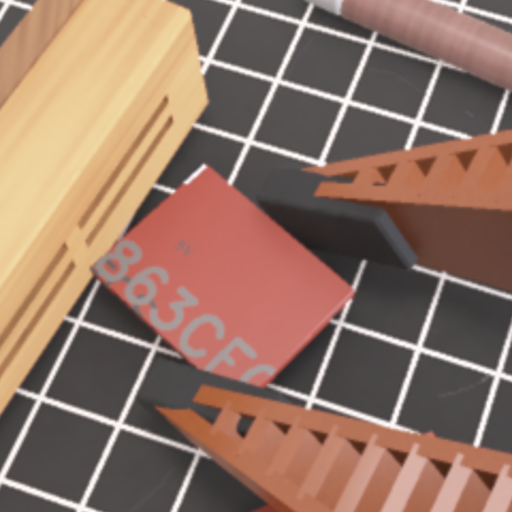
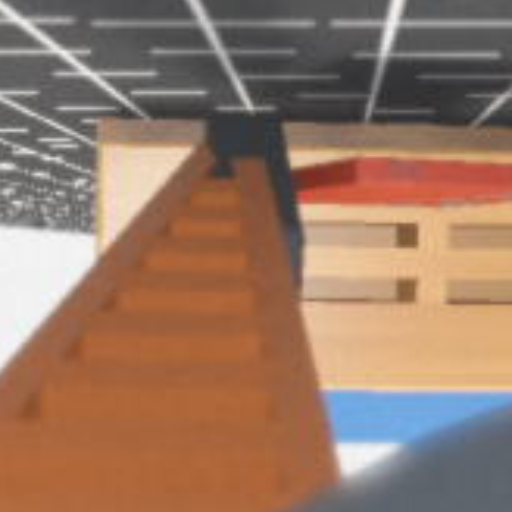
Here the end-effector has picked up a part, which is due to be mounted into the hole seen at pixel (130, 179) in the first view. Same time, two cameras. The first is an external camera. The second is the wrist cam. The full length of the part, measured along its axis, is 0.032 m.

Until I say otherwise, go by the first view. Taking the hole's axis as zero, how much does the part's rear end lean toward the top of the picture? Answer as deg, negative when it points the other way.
-14.8
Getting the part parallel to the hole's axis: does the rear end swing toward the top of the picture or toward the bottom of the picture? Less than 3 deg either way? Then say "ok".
Up
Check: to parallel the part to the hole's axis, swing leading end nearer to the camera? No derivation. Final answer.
Yes
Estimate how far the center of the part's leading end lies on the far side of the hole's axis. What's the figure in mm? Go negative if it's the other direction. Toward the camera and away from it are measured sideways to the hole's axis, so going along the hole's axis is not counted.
2.8
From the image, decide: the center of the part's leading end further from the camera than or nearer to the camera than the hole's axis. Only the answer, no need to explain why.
Further
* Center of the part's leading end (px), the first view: [149, 217]
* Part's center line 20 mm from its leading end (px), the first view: [241, 298]
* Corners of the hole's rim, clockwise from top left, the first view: [171, 113], [173, 122], [87, 248], [84, 240]
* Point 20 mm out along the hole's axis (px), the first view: [244, 231]
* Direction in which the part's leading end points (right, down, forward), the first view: [-0.75, -0.57, 0.33]
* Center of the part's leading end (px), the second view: [336, 194]
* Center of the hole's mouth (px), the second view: [304, 233]
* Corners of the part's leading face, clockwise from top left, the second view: [226, 180], [440, 188], [439, 208], [226, 201]
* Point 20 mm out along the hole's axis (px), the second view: [328, 230]
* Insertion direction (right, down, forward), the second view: [-0.08, -0.03, 1.00]
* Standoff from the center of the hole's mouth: 4.4 mm
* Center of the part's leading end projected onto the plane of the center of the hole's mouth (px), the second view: [331, 196]
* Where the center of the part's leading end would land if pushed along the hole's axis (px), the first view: [125, 205]
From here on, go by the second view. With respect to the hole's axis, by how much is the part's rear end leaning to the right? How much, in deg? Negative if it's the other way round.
15.7
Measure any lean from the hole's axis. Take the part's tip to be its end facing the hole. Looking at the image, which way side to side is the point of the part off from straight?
Left
